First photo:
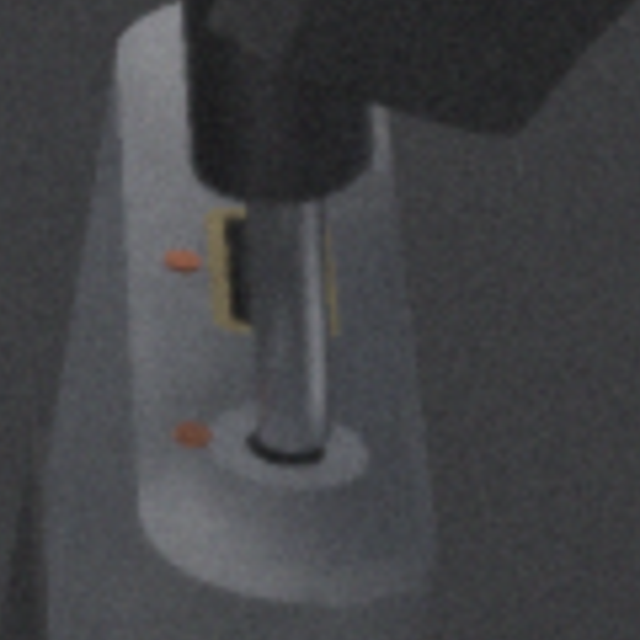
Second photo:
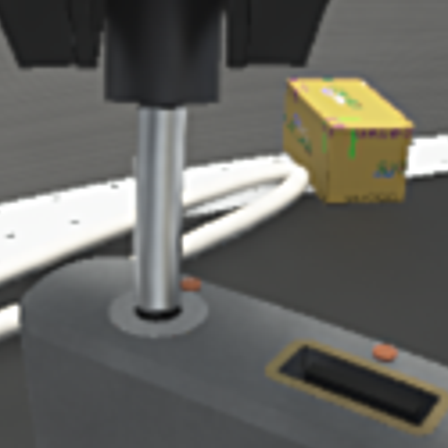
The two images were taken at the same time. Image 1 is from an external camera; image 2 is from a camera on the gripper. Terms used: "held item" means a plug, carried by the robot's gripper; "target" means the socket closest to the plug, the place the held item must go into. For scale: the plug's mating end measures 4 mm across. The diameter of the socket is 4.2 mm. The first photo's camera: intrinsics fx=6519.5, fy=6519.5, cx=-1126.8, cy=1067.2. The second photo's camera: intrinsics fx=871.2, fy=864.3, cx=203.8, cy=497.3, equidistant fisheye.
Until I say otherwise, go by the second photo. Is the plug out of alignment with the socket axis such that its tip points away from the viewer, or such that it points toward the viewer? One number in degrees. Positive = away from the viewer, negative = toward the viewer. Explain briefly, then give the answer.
If it were straight, the plug would be seen about 59° from end-on
It's seen about 72° from end-on
Its back end leans 72 - 59 = 13° away from the viewer, so its tip points toward the viewer
So: -13
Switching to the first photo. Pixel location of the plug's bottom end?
(296, 438)
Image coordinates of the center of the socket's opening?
(285, 447)
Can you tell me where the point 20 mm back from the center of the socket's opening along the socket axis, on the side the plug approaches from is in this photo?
(351, 109)
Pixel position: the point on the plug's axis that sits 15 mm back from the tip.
(284, 203)
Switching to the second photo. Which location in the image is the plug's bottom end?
(157, 308)
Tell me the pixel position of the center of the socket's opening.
(158, 310)
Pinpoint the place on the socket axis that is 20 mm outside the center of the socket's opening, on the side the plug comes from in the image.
(154, 89)
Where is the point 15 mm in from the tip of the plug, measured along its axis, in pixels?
(160, 136)
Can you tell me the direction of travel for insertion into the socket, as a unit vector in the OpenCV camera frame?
[-0.01, 0.72, 0.69]
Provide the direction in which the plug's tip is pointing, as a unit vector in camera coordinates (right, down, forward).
[-0.04, 0.86, 0.50]
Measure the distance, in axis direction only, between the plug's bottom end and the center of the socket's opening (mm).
0.5
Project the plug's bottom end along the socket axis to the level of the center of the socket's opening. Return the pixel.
(157, 313)
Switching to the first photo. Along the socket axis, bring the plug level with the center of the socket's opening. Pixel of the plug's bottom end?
(295, 446)
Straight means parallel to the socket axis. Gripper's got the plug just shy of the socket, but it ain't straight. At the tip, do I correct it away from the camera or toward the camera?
Toward
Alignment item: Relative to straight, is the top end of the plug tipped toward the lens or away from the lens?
The top end is tipped 8° toward the lens.
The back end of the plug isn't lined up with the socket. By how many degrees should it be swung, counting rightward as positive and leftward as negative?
+11°
